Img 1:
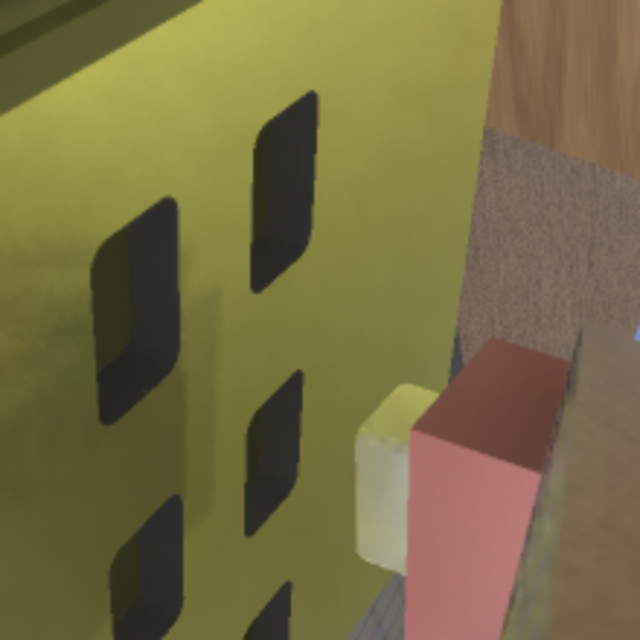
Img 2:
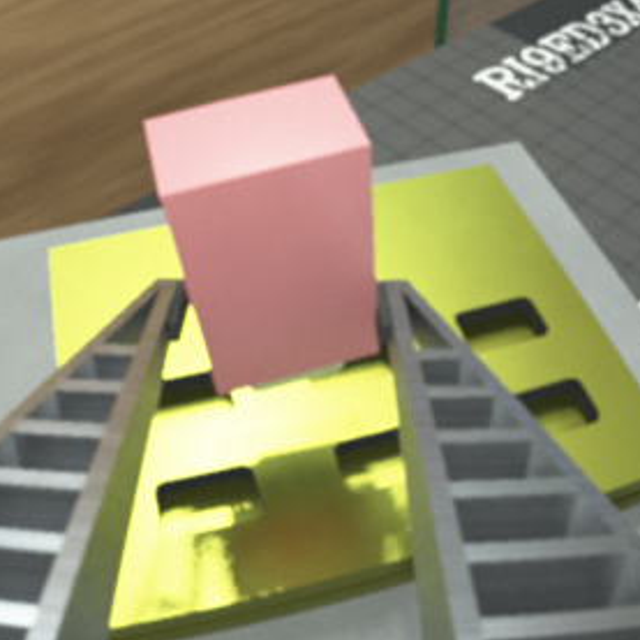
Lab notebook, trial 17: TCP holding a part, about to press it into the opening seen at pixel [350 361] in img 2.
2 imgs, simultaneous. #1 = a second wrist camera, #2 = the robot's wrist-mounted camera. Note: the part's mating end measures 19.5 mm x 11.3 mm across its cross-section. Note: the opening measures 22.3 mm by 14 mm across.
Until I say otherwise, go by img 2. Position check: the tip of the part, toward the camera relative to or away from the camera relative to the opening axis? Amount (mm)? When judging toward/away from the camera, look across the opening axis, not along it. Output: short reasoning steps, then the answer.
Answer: Img 2: tip at [291, 362], opening at [350, 361]
Img 1: tip at [379, 470], opening at [273, 454]
Let g be the gap along the axis, d the offset away from img 2's camera, and s the offset to the right in img 2
s ≈ -13.0 mm
In img 2 it looks -0.8 mm out along the axis: 0.62 g + 0.78 d + 0.04 s = -0.8
In img 1 it looks 11.6 mm out along the axis: 0.93 g + 0.32 d + 0.18 s = 11.6
Solving: g = 20.8 mm, d = -16.9 mm
Final answer: 16.9 mm toward
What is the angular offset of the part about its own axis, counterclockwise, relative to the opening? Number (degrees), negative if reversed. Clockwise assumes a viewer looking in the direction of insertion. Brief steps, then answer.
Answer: Across its tip, its midline runs from [247, 374] to [334, 350]
Matched to the opening, that would run from [247, 374] to [334, 350]
So it's rolled about 0°
Final answer: 0
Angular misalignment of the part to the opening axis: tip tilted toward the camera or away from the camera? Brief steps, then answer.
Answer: Tip at [291, 362]
50 mm back along its center line: [260, 180]
If it were straight, that would be at [283, 170]
The difference has a component of 9.3 px toward the camera
At about 3.87 px/mm, that's 9.3 / 3.87 = 2.4 mm
Its tail end leans asin(2.4 / 50) = 3° that way, so its tip points away from the camera
Final answer: away
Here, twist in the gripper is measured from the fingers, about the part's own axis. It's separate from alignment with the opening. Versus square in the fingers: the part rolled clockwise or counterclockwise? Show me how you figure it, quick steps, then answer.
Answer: Across its tip, its midline runs from [247, 374] to [334, 350]
Square in the fingers, that would run from [246, 364] to [336, 360]
So it's rolled about 16° counterclockwise
Final answer: counterclockwise
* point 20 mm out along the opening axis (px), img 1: [408, 510]
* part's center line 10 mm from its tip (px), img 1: [457, 497]
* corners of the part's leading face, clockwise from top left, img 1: [403, 380], [400, 504], [356, 557], [355, 431]
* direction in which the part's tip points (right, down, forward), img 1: [-0.91, -0.30, 0.28]
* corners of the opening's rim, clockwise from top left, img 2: [297, 349], [384, 329], [403, 372], [313, 394]
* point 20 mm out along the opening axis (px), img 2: [352, 304]
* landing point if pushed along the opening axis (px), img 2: [293, 419]
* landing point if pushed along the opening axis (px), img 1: [222, 405]
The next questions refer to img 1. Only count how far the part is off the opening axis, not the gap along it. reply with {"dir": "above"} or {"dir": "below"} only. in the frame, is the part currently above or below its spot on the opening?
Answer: {"dir": "above"}
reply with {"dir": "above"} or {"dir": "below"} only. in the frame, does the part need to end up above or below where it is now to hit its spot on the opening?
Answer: {"dir": "below"}
